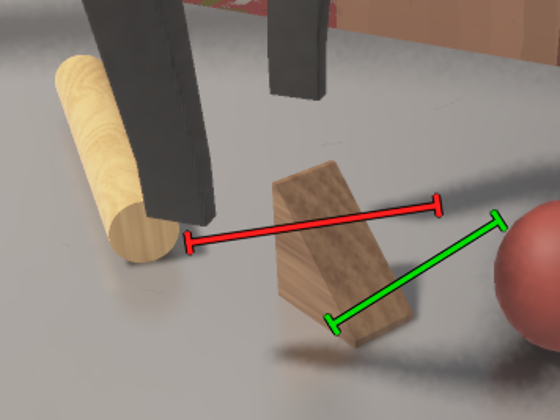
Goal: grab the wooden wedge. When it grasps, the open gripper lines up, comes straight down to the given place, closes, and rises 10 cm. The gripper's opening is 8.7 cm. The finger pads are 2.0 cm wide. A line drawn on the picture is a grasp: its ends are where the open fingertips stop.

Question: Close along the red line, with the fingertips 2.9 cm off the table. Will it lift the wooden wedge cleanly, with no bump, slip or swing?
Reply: Yes
